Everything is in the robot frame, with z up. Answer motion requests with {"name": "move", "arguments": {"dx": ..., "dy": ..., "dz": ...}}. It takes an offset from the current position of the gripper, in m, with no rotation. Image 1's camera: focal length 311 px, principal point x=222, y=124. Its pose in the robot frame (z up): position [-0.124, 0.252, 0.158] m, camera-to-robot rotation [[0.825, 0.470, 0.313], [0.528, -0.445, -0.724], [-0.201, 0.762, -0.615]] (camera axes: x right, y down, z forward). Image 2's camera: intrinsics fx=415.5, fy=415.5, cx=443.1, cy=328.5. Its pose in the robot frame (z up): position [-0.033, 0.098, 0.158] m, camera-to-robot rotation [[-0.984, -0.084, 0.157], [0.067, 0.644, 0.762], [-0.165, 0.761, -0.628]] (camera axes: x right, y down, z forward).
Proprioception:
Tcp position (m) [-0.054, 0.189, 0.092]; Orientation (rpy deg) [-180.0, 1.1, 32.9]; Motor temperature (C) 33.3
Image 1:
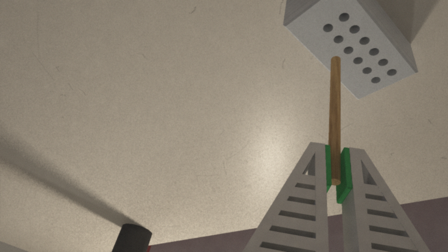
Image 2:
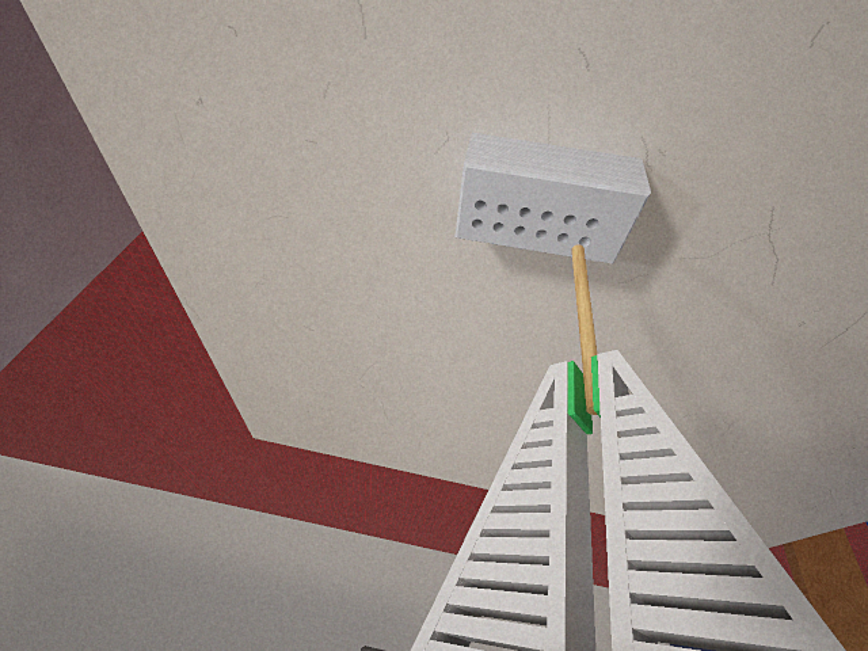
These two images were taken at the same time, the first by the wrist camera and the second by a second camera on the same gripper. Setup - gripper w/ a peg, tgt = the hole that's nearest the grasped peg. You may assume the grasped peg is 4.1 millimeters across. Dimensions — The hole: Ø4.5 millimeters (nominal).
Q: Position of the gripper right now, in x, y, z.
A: [-0.054, 0.189, 0.092]

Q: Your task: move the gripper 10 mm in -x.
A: {"name": "move", "arguments": {"dx": -0.010, "dy": 0.000, "dz": 0.000}}
